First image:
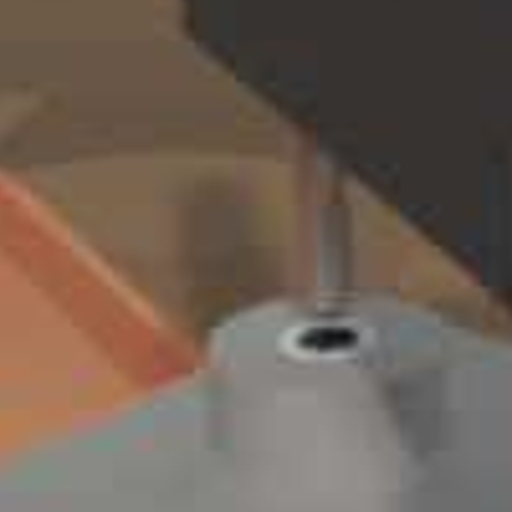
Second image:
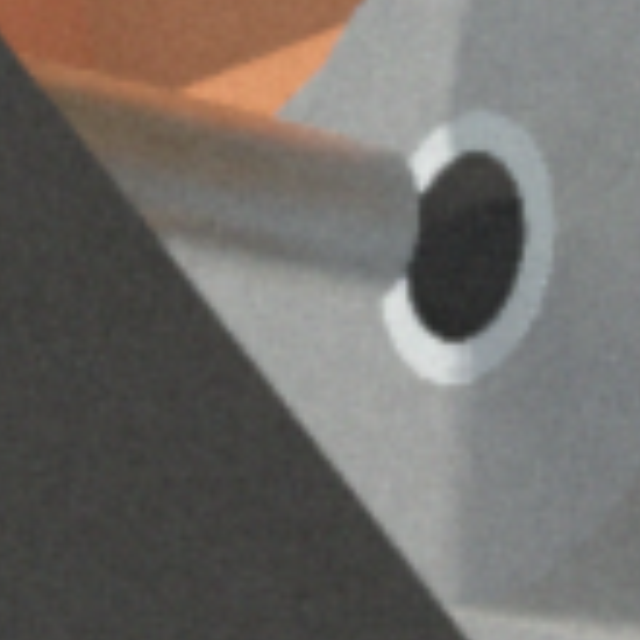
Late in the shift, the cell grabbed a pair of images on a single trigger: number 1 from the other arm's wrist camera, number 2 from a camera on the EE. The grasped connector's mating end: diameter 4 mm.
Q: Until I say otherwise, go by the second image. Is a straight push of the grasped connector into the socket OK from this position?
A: Yes. It's lined up and straight, so guide it straight in.
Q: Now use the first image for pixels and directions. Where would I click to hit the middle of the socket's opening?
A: [328, 339]
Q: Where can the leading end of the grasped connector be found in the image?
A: [328, 310]
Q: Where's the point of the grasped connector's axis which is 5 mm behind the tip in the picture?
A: [324, 243]
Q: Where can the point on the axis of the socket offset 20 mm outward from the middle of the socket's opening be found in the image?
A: [312, 65]
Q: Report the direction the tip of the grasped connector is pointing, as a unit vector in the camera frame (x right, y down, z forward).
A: [0.08, 0.89, 0.45]
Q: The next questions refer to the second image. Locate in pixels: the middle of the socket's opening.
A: [464, 246]
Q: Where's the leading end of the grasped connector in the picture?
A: [389, 230]
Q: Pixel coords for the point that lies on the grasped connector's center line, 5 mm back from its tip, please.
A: [210, 187]
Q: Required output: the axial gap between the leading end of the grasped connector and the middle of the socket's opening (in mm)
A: 2.2 mm
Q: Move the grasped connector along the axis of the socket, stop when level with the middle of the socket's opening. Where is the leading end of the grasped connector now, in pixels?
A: [468, 248]
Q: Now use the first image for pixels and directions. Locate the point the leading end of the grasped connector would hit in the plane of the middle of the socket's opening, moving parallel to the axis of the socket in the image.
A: [330, 339]
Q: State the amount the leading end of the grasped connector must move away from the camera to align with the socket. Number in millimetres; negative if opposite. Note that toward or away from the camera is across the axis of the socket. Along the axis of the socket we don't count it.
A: 0.0
